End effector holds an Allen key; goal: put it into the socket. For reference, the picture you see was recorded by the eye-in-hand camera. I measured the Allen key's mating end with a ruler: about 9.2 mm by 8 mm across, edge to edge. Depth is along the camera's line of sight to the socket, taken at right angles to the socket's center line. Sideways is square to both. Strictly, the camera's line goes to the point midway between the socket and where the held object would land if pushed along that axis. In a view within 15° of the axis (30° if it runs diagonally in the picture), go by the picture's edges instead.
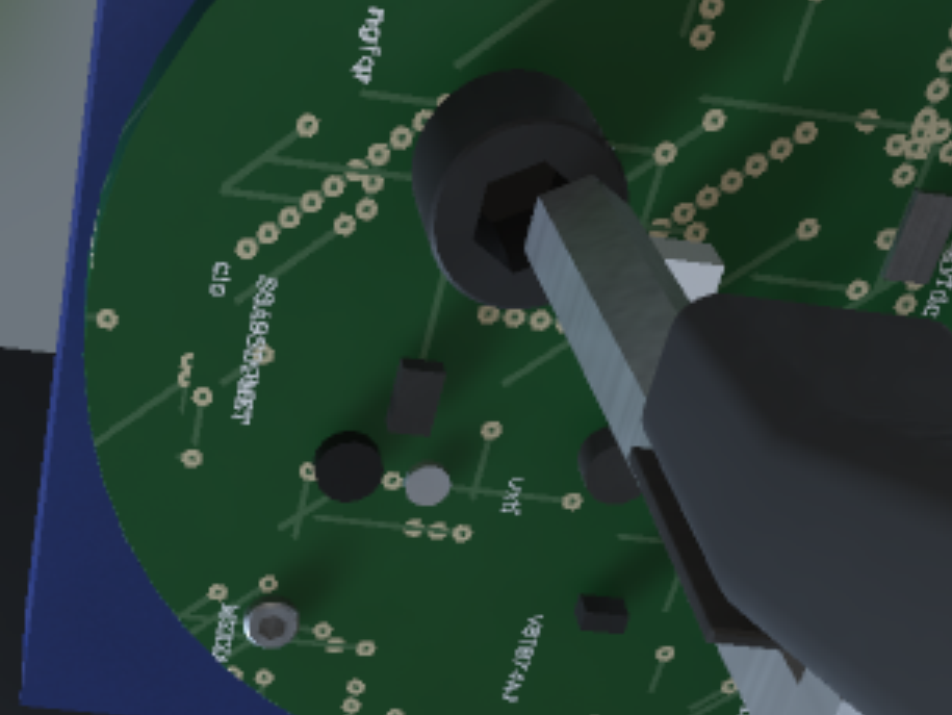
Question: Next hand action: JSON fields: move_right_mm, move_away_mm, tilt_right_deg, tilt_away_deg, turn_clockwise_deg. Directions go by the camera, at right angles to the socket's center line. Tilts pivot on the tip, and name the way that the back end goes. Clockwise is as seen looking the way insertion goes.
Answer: {"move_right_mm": -3.1, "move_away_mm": -2.0, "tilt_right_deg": -1, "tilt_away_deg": 1, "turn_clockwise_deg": 0}
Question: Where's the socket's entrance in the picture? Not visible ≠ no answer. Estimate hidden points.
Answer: [529, 218]
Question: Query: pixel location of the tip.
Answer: [575, 225]
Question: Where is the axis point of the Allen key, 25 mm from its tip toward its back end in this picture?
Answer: [647, 355]
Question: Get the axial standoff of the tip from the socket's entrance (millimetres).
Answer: 1.3
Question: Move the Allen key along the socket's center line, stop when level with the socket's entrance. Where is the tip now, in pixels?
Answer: [572, 219]
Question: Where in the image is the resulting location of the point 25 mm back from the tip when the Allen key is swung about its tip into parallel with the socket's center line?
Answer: [642, 361]
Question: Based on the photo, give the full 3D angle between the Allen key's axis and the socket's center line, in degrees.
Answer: 1
